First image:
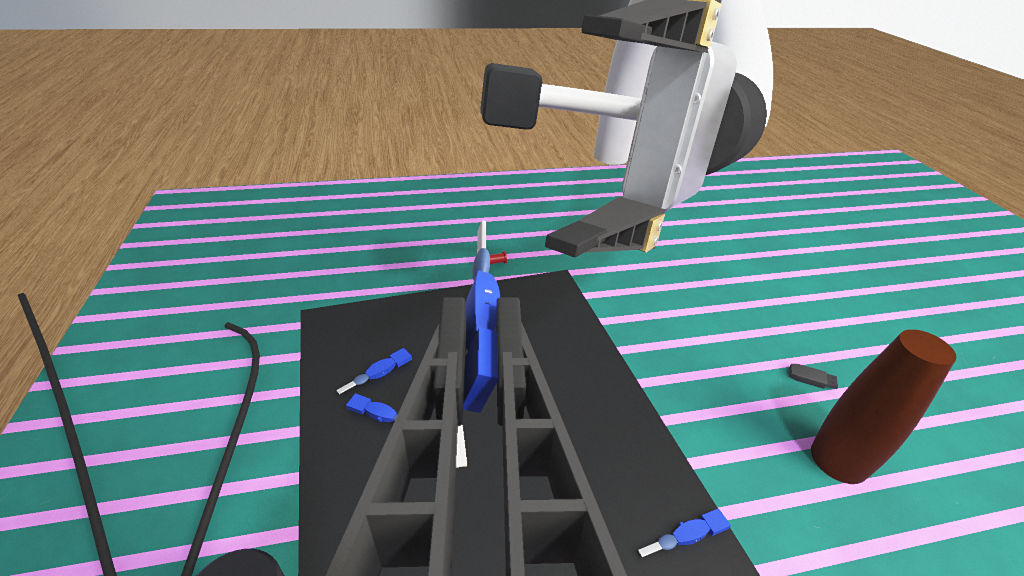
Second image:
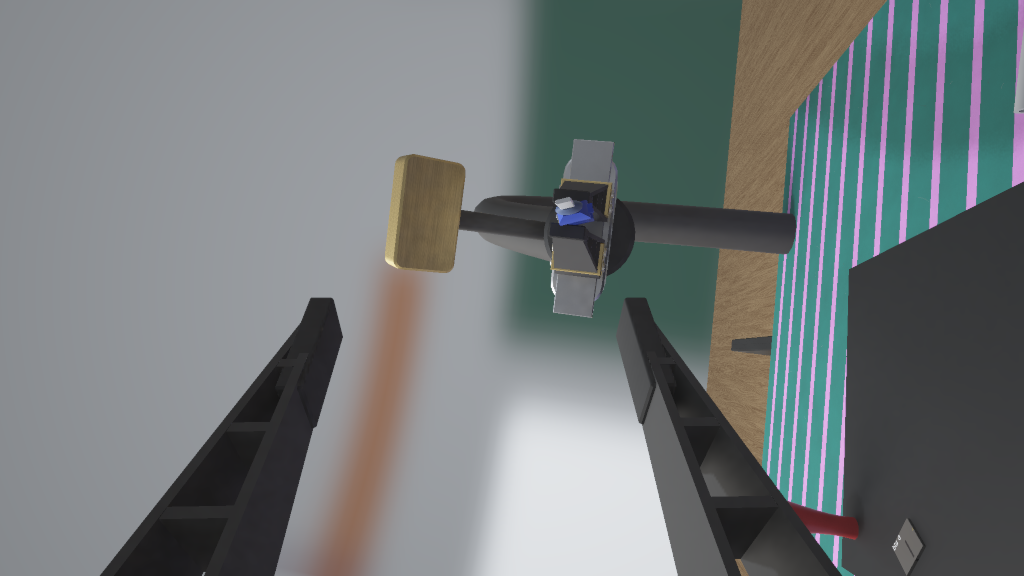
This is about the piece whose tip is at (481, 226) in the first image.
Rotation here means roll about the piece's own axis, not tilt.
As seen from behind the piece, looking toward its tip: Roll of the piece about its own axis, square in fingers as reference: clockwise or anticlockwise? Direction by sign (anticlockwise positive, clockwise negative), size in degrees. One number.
-19
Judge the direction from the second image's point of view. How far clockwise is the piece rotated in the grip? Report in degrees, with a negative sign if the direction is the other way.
-19
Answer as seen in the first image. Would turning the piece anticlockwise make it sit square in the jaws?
yes
